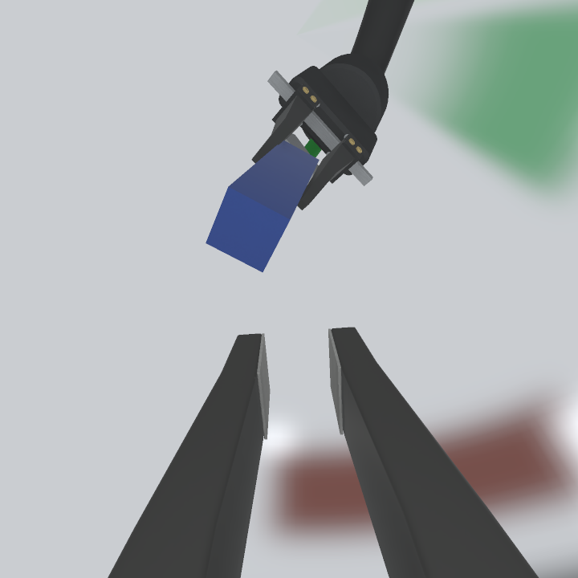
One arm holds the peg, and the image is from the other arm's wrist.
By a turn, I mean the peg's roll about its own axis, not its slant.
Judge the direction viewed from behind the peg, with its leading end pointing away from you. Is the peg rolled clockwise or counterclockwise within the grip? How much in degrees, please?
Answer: Clockwise, 18°
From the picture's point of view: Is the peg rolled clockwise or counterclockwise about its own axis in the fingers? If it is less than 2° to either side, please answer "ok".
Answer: Counterclockwise
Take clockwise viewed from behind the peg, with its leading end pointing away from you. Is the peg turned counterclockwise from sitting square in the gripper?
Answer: No
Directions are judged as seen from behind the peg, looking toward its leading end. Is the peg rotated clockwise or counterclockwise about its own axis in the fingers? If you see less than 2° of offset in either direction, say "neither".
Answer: Clockwise
